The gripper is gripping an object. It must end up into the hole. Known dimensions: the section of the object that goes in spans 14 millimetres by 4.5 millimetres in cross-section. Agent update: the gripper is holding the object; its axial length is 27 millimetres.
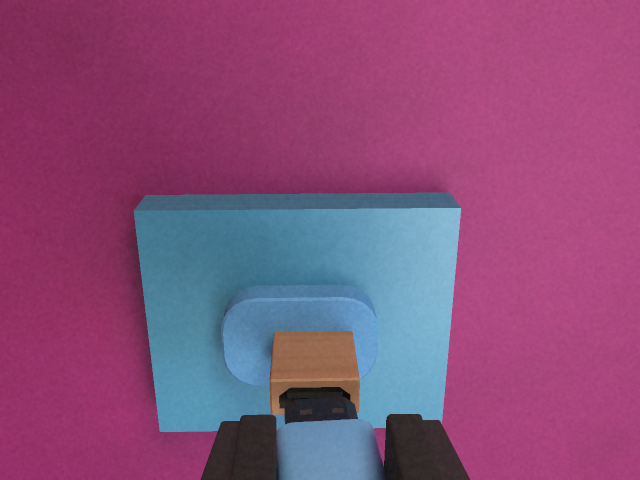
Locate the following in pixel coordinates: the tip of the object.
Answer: (319, 406)
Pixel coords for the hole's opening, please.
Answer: (314, 397)
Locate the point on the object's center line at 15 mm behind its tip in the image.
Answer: (327, 460)
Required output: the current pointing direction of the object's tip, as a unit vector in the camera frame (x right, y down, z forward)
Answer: [-0.10, -0.39, 0.92]
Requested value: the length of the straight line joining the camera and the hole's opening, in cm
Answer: 12.9 cm
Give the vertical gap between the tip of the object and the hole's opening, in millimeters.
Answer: 2.3 mm
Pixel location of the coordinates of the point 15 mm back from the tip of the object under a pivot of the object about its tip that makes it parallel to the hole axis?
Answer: (321, 459)
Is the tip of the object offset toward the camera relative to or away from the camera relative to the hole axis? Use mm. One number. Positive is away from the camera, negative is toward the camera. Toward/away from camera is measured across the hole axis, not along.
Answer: 0.6
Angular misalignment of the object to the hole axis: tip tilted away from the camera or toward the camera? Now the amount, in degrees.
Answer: Toward, 1°
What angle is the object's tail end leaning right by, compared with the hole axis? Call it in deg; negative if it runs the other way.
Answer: 4
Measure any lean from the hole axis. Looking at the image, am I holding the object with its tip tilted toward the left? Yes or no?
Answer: Yes
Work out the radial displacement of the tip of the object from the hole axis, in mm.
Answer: 1.0 mm
